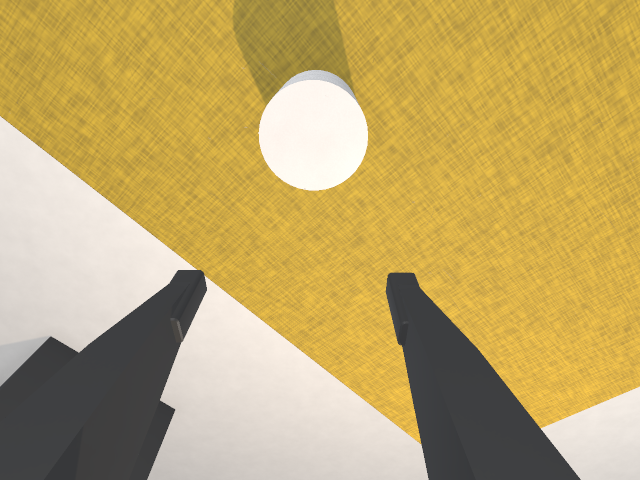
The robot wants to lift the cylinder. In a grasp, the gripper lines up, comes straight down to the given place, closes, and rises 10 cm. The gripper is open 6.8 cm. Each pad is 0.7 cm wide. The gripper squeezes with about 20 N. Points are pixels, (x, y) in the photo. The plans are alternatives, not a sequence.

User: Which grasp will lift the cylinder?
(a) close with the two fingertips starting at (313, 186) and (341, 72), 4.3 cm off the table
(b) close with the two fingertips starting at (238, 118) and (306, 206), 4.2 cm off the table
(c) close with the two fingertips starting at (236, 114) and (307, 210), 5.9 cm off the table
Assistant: (a)

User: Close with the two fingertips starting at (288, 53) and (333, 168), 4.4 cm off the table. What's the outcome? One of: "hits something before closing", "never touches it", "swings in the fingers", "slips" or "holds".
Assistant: hits something before closing

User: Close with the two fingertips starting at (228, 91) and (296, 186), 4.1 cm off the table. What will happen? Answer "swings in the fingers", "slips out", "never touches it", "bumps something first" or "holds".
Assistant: slips out

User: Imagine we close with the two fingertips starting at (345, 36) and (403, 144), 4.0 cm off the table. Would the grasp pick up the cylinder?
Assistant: No.

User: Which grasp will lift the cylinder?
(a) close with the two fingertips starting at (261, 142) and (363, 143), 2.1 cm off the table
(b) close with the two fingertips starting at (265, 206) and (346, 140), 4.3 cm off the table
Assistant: (a)

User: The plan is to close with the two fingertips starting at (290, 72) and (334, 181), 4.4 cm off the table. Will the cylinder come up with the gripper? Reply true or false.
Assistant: true

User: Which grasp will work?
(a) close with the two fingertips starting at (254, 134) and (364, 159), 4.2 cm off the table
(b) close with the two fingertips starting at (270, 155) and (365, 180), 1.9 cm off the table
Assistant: (a)
